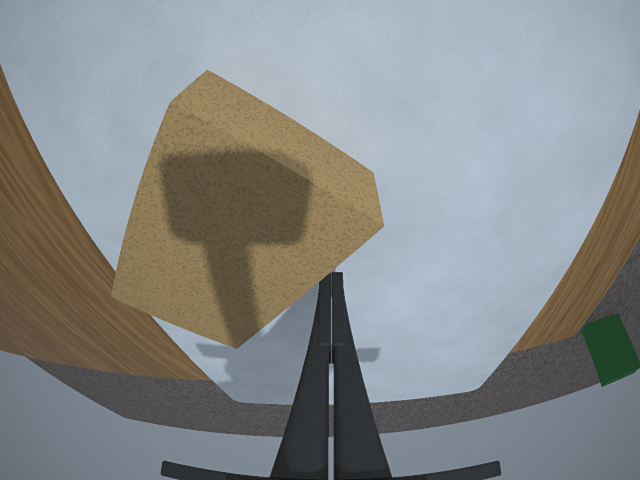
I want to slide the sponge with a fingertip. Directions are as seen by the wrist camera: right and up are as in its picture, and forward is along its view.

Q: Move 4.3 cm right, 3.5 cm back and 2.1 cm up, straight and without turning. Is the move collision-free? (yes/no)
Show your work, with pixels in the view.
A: Path of the gripper's tip: (331, 284) to (447, 239)
Height above the table: 1.1 cm to 2.0 cm
Nothing is in the way.
Answer: yes

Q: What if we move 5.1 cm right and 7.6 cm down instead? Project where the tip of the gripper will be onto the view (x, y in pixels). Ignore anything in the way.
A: (423, 418)

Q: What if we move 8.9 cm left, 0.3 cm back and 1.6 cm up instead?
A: (154, 250)
